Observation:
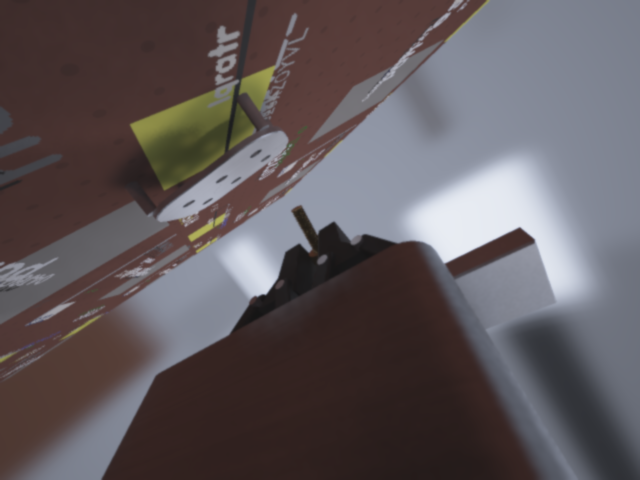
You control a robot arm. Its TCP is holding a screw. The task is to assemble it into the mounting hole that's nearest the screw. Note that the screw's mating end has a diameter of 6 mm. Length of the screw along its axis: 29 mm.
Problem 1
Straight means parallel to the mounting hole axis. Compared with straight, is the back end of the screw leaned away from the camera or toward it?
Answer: Away from the camera
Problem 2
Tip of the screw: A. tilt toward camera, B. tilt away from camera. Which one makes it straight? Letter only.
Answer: B
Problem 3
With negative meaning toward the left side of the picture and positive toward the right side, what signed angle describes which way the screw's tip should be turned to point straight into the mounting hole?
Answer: -6°
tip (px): [296, 208]
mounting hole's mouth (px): [255, 153]
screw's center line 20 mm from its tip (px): [315, 243]
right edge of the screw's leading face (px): [301, 205]
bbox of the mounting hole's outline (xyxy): [249, 149, 261, 158]
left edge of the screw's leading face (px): [290, 211]
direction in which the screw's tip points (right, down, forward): [-0.44, -0.82, -0.36]
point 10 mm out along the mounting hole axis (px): [269, 173]
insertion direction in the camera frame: [-0.57, -0.81, -0.15]
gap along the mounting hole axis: 2.91 cm
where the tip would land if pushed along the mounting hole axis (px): [258, 153]
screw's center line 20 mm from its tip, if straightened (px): [320, 243]
